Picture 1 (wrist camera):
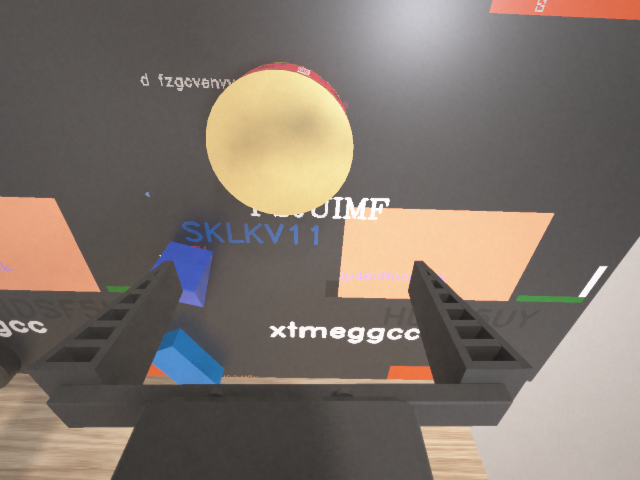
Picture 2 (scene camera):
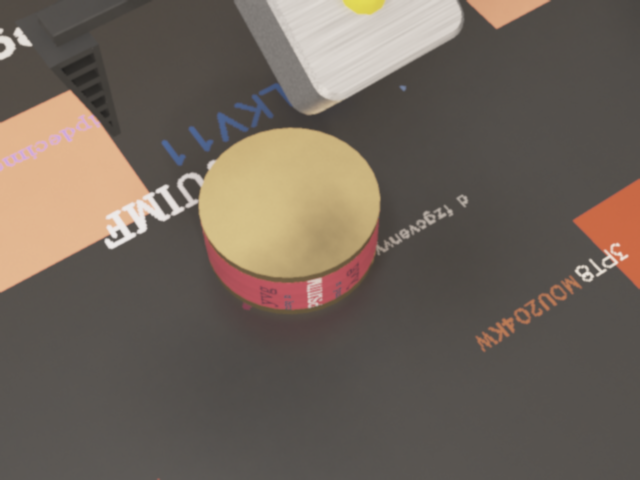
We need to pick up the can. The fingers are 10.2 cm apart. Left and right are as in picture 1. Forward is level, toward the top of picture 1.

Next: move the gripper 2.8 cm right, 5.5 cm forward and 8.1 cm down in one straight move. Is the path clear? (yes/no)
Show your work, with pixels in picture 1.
Path of the gripper's tip: (294, 276) to (349, 101)
Height above the table: 11.0 cm to 2.9 cm
After 9.6 cm, a finger hits the can at (244, 92).
Answer: no

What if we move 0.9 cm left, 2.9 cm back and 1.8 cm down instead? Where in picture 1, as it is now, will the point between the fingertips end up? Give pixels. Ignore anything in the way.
(283, 295)

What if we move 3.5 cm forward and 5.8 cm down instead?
(298, 152)

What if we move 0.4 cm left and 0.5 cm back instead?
(287, 284)

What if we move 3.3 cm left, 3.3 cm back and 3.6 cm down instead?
(245, 278)

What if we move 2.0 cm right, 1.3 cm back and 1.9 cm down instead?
(336, 271)

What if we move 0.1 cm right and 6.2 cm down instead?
(303, 207)

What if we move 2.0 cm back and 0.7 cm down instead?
(297, 296)
